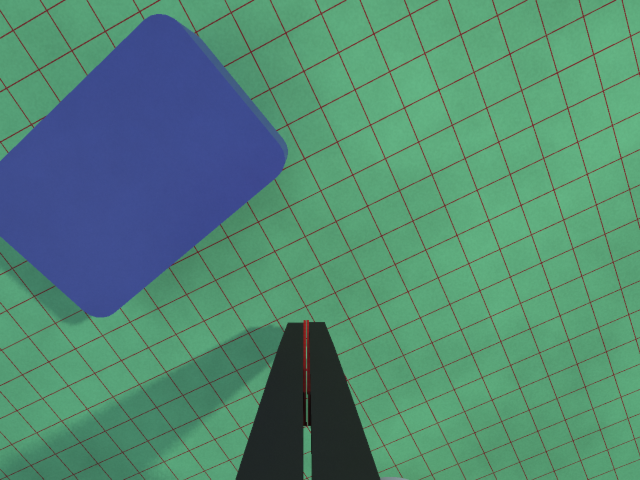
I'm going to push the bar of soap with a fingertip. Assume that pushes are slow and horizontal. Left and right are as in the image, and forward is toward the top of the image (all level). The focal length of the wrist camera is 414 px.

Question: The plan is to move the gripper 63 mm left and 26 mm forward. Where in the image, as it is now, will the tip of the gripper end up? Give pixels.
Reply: (101, 264)

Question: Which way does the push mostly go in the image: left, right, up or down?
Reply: left

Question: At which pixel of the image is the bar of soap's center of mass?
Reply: (142, 175)

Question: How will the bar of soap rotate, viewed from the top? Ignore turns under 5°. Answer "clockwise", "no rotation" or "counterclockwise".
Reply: clockwise

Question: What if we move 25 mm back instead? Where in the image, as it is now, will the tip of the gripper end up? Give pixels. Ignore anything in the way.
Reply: (307, 397)

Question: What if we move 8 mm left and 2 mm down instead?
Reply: (283, 330)

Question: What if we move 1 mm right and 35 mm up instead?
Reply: (312, 406)
